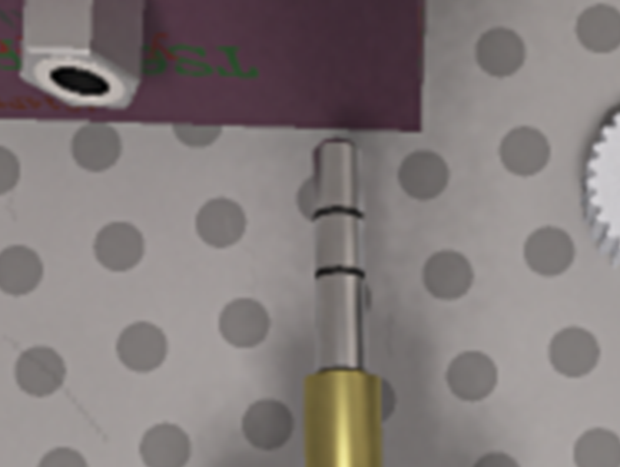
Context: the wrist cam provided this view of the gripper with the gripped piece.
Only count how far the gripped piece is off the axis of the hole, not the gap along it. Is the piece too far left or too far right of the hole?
right

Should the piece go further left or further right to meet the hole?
left

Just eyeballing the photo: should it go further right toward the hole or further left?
It should go further left.

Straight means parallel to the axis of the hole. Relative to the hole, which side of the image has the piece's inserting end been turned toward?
Left

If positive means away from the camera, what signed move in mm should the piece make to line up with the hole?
-2.9 mm
